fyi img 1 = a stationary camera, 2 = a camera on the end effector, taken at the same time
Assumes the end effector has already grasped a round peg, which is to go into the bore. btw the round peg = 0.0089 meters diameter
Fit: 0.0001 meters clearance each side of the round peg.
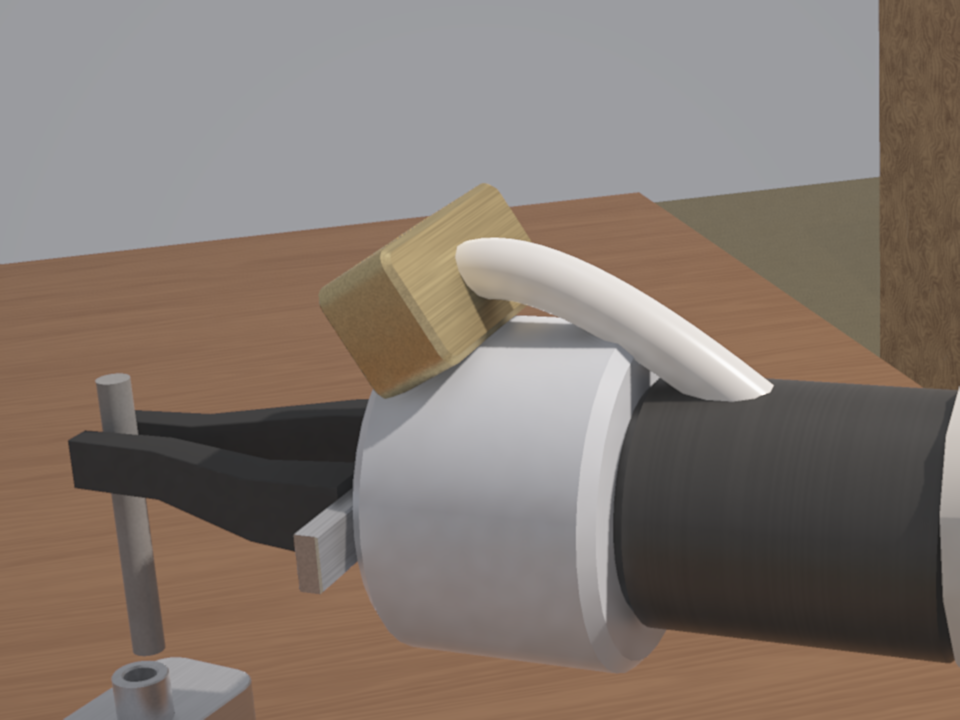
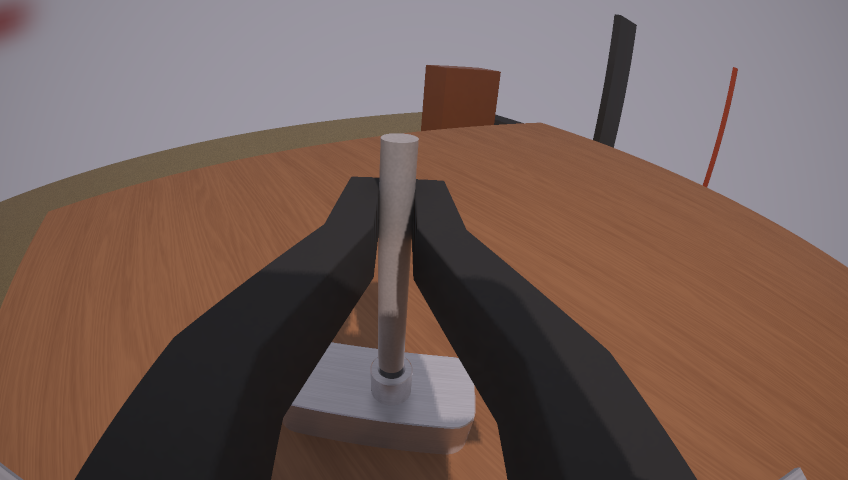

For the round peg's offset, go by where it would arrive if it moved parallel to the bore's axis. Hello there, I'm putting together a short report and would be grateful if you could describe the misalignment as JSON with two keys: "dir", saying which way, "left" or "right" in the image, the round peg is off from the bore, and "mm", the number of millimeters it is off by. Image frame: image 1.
{"dir": "right", "mm": 3.3}
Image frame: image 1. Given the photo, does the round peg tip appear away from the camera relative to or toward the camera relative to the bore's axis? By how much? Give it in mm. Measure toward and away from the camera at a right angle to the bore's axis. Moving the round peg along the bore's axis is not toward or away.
2.6 mm toward
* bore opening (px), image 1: (140, 673)
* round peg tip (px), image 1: (149, 648)
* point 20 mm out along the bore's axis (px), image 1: (131, 606)
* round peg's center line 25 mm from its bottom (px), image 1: (137, 564)
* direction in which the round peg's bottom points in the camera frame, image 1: [0.07, 0.95, 0.30]
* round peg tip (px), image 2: (391, 363)
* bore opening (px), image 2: (391, 368)
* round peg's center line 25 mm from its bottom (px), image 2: (392, 310)
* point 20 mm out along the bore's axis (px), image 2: (392, 330)
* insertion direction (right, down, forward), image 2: [-0.07, 0.86, 0.50]
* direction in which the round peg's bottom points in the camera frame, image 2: [-0.07, 0.86, 0.50]
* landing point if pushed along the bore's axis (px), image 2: (390, 377)
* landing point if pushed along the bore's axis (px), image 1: (152, 675)
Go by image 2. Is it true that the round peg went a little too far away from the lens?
No
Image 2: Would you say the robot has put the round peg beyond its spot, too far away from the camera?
No
